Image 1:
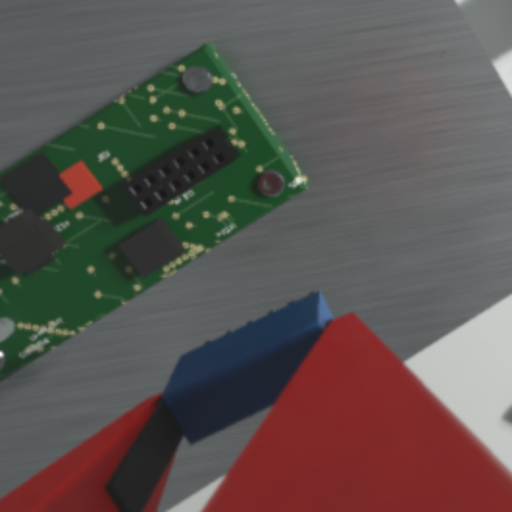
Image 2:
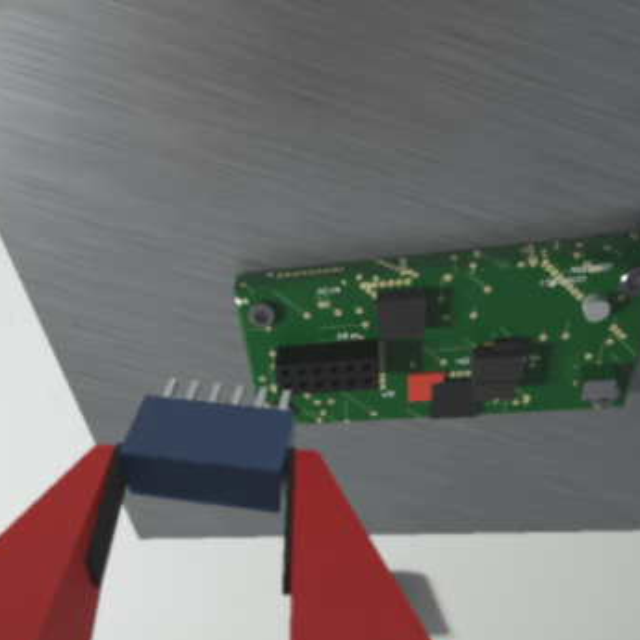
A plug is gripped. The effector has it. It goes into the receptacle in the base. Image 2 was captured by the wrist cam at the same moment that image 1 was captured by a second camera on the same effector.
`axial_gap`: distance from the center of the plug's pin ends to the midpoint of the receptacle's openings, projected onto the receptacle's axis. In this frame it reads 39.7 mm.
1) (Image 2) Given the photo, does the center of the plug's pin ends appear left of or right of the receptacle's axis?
left
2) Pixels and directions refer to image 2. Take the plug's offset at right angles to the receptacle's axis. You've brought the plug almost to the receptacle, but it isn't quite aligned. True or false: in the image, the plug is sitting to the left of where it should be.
True
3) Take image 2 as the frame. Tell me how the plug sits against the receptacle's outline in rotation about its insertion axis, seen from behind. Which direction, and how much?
Clockwise, 9 degrees
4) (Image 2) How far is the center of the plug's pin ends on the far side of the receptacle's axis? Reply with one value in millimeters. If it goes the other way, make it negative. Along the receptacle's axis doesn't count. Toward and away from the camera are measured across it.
-23
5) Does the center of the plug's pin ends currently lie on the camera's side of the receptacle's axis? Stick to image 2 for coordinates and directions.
yes
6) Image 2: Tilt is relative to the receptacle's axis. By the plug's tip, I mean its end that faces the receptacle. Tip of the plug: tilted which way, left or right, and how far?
4° to the right
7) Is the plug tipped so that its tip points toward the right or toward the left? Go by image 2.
Its tip points toward the right.
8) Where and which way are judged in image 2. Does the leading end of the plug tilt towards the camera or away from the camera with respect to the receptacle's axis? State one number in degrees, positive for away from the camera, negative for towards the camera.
0
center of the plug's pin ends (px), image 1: (266, 327)
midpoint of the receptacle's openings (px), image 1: (177, 173)
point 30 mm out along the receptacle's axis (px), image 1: (126, 210)
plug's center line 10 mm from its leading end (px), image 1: (260, 354)
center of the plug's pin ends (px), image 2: (230, 396)
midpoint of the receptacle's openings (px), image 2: (326, 377)
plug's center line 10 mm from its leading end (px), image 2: (215, 439)
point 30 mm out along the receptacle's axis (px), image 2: (318, 475)
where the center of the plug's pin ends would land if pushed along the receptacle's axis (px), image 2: (260, 264)
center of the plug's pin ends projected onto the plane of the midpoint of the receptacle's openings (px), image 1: (295, 250)
